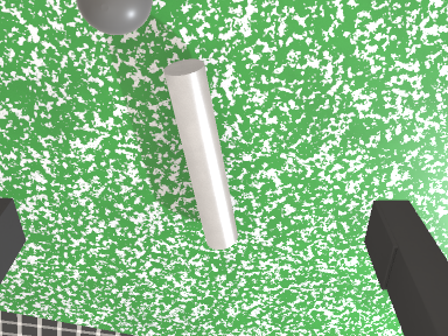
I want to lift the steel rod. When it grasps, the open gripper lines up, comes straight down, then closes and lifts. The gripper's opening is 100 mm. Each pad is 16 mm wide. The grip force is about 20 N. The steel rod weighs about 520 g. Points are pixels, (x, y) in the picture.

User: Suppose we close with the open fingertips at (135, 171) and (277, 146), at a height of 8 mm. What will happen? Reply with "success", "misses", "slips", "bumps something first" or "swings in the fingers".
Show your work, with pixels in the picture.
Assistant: Way in: clear.
The fingers overlap it by 16 mm from their tips.
Width at the pads: 24 mm
Once gripped, the pads press on it head-on.
Weight: about 520 g
Center of mass: (205, 162), 0 mm horizontally from the middle of where it's gripped
The pads can hold that.
Answer: success
